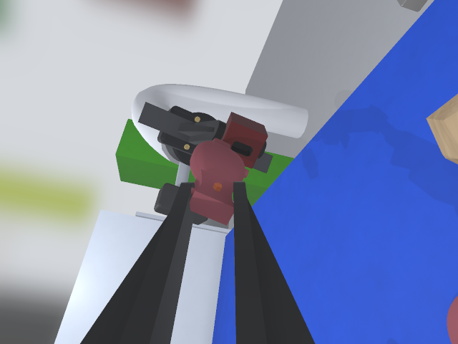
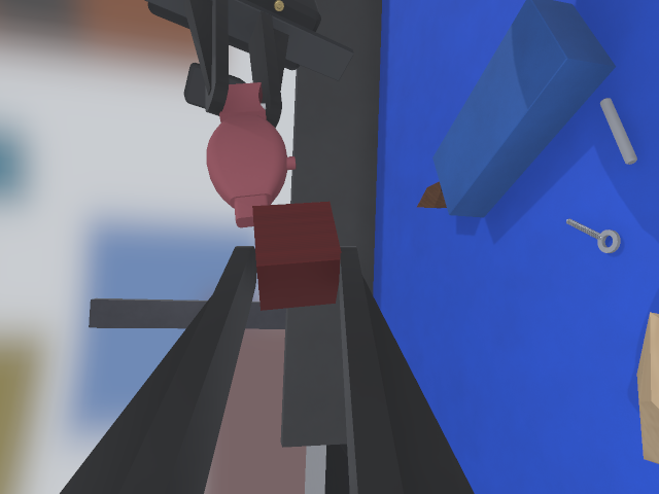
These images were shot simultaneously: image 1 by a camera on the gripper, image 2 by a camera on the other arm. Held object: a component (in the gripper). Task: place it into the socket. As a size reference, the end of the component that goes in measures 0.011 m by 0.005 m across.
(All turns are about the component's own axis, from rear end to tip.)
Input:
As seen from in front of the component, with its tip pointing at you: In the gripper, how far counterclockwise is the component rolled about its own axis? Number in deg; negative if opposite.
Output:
26

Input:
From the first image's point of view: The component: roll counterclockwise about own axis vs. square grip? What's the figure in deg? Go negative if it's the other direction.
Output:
-26

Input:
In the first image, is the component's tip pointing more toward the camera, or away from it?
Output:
Away

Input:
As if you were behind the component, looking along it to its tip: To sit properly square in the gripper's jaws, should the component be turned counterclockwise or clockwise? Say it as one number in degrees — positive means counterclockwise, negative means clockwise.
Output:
26

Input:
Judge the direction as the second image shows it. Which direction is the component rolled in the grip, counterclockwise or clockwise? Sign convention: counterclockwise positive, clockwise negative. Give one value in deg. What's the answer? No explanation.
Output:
26
